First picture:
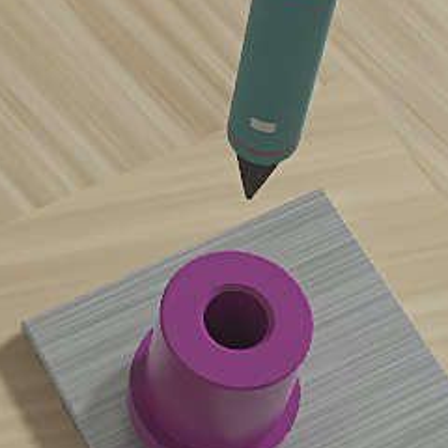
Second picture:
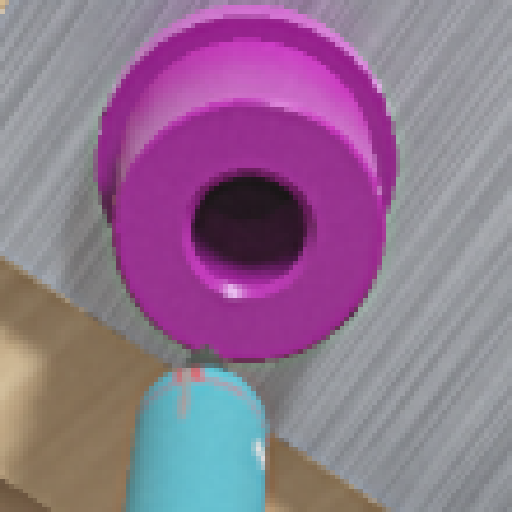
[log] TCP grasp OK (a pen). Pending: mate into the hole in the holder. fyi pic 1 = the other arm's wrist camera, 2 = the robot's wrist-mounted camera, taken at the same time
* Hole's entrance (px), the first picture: [236, 317]
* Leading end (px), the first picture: [248, 196]
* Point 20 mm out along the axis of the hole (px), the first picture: [258, 250]
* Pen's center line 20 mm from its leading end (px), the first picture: [267, 114]
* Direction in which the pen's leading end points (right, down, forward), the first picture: [0.01, 0.51, 0.86]
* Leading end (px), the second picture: [207, 350]
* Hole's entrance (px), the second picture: [248, 233]
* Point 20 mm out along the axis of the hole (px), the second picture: [251, 304]
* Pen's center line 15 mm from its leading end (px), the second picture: [201, 425]
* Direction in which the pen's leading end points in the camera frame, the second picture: [0.08, -0.35, 0.93]
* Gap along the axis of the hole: 31.4 mm
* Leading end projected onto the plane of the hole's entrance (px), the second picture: [207, 234]
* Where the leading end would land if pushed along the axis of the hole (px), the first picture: [215, 307]
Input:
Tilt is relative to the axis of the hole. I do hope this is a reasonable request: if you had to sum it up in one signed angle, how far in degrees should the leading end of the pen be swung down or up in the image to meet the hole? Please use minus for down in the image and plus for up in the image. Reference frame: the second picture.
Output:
-2°
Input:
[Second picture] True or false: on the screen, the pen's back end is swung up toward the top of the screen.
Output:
False
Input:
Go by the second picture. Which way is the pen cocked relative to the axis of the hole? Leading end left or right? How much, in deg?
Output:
1° right
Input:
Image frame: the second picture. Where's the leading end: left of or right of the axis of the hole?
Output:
Left
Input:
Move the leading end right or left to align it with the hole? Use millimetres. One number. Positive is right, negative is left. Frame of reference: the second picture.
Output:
3.1
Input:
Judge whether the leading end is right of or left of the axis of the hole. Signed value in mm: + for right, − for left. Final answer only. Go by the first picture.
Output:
-3.1
